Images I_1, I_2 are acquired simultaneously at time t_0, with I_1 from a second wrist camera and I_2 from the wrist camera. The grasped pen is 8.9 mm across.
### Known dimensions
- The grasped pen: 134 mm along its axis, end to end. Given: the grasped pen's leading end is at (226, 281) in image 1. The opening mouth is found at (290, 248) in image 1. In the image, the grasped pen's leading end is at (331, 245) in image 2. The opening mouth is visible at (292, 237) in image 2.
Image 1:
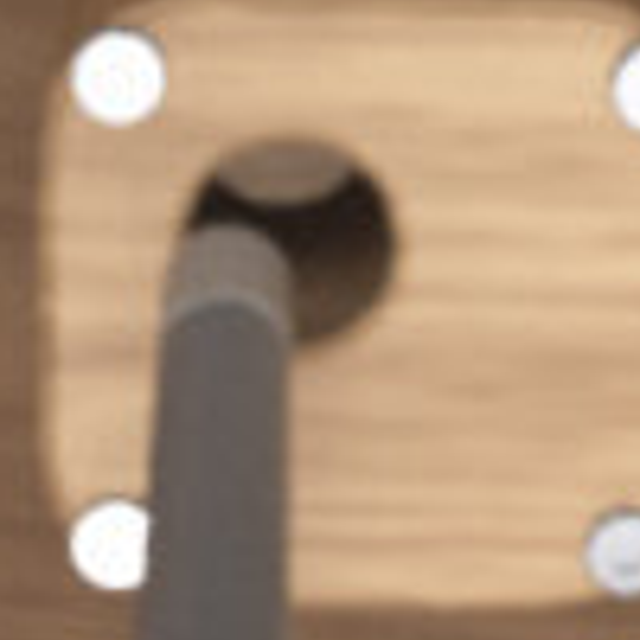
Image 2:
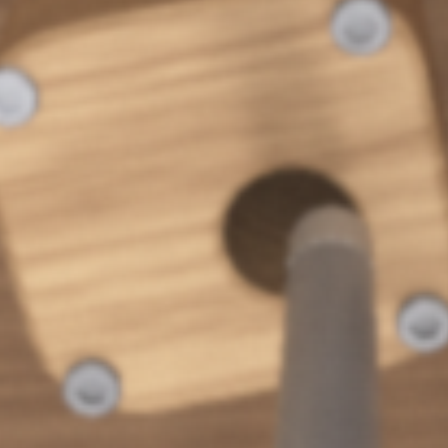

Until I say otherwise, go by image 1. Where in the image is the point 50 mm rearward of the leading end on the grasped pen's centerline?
(213, 621)
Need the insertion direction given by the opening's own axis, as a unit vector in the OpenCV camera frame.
[-0.02, -0.41, 0.91]
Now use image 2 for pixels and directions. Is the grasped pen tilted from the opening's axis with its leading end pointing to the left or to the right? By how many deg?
Right, 0.6°
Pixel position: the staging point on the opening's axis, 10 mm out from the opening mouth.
(291, 274)
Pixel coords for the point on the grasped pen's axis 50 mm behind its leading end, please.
(329, 410)
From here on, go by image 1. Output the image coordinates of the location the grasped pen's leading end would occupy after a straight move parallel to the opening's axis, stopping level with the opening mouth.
(226, 256)
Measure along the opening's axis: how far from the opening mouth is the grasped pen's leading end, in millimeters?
6 mm
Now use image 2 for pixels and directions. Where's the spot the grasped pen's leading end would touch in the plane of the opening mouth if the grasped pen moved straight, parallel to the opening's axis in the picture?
(331, 223)
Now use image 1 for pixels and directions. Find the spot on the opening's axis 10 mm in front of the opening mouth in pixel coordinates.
(292, 288)
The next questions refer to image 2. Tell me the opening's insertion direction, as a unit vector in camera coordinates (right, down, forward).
[-0.04, -0.44, 0.90]
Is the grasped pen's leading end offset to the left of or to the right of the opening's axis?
Right
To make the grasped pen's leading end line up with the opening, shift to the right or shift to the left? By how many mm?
Left, 4 mm
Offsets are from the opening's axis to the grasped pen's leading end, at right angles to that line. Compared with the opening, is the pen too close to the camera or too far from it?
Too close
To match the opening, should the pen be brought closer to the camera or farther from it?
Farther
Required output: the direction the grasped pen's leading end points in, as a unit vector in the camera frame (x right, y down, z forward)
[-0.03, -0.34, 0.94]
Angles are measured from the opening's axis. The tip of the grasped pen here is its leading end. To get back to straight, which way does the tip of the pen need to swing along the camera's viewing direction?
Toward the camera
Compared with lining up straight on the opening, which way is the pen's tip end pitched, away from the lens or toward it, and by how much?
Away from the lens, 6.2°
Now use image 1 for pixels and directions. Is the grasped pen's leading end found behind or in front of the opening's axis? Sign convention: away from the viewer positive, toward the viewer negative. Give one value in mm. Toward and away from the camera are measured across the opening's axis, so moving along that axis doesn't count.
0
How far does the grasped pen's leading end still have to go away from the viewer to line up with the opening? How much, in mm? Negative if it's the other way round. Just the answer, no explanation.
0
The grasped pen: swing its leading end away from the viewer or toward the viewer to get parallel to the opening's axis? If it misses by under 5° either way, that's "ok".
Away
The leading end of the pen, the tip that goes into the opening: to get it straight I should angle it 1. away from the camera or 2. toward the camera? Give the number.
1
